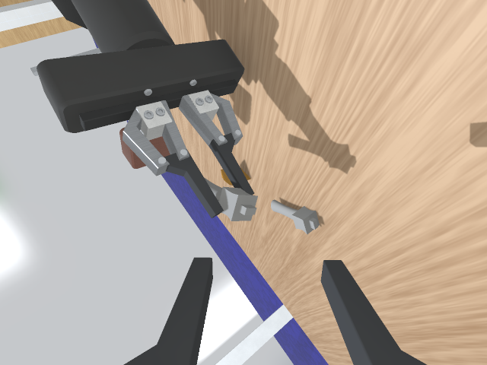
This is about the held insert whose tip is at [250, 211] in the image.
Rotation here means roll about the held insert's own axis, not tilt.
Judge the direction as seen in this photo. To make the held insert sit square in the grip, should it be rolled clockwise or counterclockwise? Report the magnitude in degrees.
counterclockwise, 28 degrees

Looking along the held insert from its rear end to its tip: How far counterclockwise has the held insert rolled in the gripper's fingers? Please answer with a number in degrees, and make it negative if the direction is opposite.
+28
